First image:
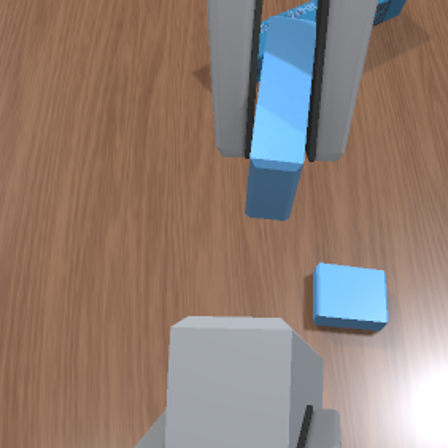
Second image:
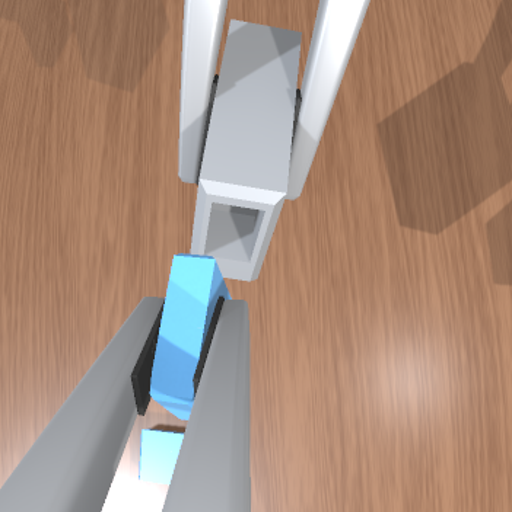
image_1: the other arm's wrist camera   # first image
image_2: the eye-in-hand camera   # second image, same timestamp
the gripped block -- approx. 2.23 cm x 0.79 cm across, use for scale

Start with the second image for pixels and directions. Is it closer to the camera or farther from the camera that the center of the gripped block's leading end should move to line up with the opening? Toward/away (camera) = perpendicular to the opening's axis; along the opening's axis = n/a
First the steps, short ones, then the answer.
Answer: The second image: leading end at (205, 275), opening at (232, 234)
The first image: leading end at (270, 196), opening at (255, 331)
Let g be the gap along the axis, d the offset away from the second image's camera, and s the offset to the right in the second image
s ≈ -4.4 mm
In the second image it looks 8.7 mm out along the axis: 0.88 g + 0.48 d + 0.01 s = 8.7
In the first image it looks 21.5 mm out along the axis: 0.99 g - 0.13 d - 0.02 s = 21.5
Solving: g = 19.4 mm, d = -17.3 mm
Answer: Farther
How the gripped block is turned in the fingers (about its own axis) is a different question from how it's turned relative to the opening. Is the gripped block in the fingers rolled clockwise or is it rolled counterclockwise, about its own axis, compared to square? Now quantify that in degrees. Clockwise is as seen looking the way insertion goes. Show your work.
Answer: Across its leading end, its midline runs from (191, 273) to (220, 276)
Square in the fingers, that would run from (191, 273) to (220, 276)
So it's rolled about 0°
Answer: 0°
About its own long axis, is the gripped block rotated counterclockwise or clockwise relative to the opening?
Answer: Counterclockwise
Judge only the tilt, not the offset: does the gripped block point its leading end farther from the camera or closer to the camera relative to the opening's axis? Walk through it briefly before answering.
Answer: If it were straight, the gripped block would be seen about 65° from end-on
It's seen about 70° from end-on
Its back end leans 70 - 65 = 5° farther from the camera, so its leading end points closer to the camera
Answer: Closer
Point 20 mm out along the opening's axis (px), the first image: (261, 223)
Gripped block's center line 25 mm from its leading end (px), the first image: (285, 65)
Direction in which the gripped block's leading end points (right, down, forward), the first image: [-0.04, 0.96, -0.29]
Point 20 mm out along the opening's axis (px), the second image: (221, 312)
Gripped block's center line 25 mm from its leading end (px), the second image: (185, 397)
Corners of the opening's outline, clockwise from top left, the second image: (212, 202), (265, 210), (249, 262), (203, 255)
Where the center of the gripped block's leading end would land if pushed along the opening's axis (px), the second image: (218, 194)
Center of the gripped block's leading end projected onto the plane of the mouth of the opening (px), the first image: (264, 316)
